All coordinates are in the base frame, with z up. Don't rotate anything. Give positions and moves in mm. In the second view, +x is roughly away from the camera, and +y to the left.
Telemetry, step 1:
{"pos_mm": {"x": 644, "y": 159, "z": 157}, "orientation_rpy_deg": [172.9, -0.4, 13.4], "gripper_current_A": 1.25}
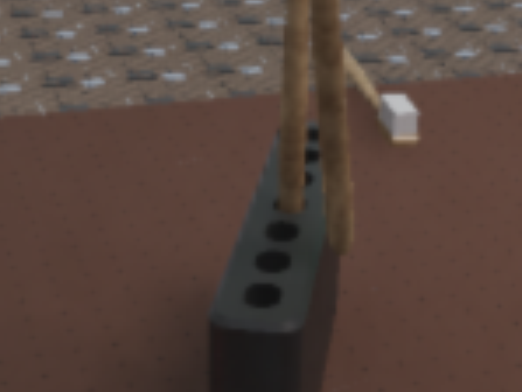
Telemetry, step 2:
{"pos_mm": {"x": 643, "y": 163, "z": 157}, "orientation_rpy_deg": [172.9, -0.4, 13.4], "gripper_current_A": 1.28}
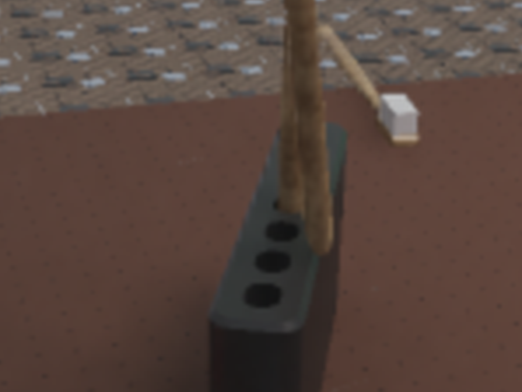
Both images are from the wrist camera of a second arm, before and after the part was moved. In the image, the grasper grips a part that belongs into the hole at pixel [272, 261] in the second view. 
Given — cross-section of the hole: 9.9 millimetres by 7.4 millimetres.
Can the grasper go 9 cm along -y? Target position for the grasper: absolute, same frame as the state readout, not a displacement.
{"x": 643, "y": 73, "z": 157}
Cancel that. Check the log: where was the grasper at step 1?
{"x": 644, "y": 159, "z": 157}
